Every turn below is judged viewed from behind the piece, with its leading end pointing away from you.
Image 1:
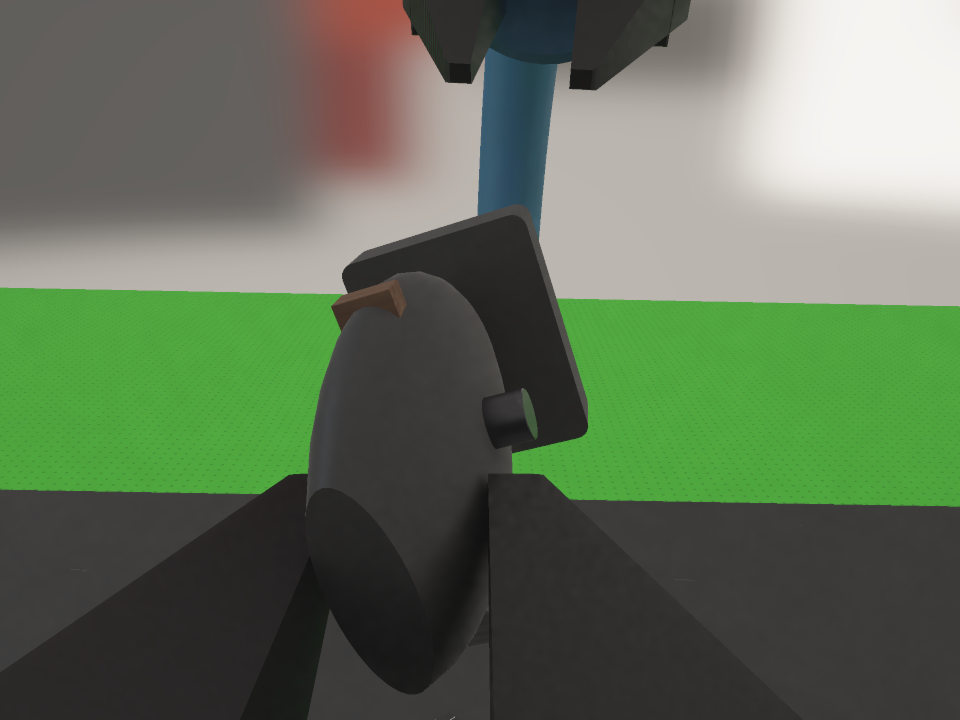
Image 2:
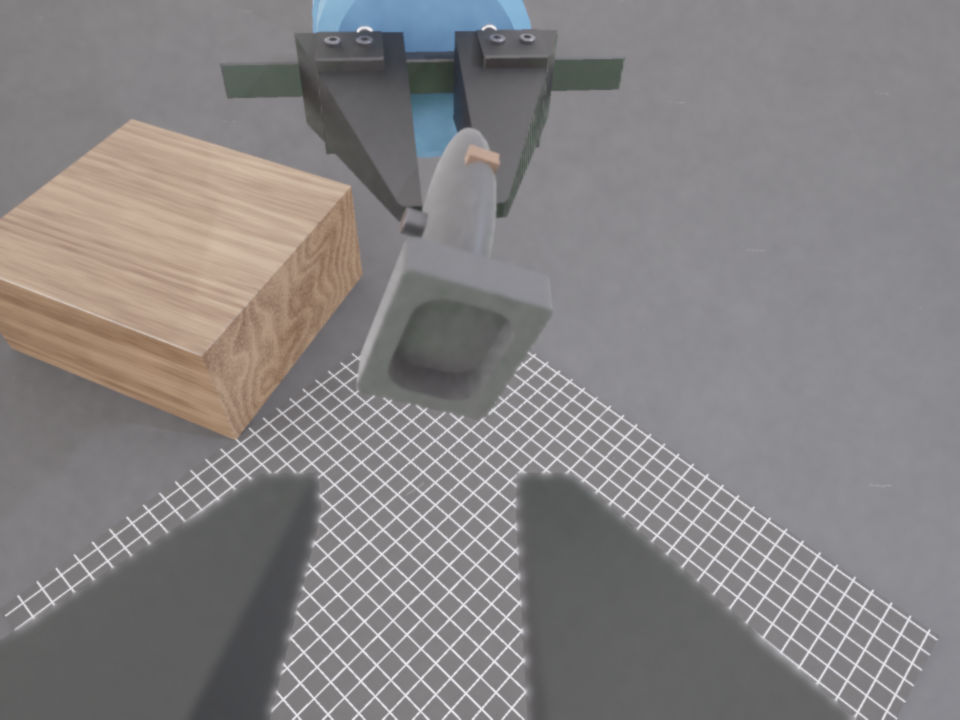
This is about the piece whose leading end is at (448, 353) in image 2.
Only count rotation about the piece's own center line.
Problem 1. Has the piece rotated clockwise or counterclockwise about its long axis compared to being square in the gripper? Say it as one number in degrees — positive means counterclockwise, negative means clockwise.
18
